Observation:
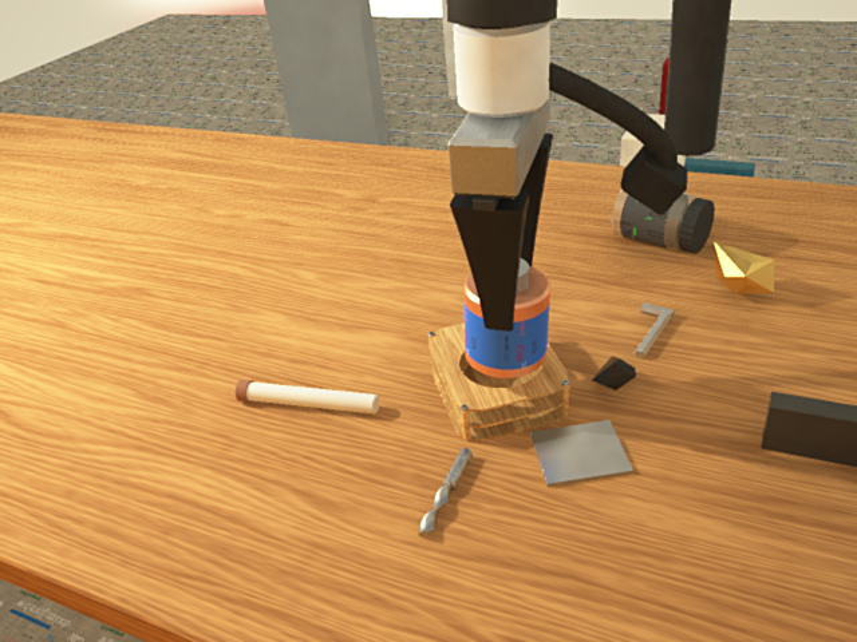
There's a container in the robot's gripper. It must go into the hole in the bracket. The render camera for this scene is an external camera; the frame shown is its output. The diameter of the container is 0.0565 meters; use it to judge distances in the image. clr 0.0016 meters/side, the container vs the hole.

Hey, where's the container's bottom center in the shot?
(505, 354)

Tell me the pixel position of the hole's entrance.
(500, 360)

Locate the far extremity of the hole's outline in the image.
(499, 336)

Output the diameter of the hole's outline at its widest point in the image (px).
83

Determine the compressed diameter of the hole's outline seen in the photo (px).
52

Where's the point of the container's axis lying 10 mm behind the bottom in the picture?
(505, 342)

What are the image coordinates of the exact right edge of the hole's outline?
(542, 358)

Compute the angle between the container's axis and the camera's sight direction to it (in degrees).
53

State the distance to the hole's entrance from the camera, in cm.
55.0 cm

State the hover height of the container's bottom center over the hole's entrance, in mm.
12.7

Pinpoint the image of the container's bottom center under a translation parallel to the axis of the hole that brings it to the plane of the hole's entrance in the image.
(506, 368)

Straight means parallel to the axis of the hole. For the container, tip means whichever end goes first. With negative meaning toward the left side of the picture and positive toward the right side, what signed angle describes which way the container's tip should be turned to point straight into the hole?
+3°

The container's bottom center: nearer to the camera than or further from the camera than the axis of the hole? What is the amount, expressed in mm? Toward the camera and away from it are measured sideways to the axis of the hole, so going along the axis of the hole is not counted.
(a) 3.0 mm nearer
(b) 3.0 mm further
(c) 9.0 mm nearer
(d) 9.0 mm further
c

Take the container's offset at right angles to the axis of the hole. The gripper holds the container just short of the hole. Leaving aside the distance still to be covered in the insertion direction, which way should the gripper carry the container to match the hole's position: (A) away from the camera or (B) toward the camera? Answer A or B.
A
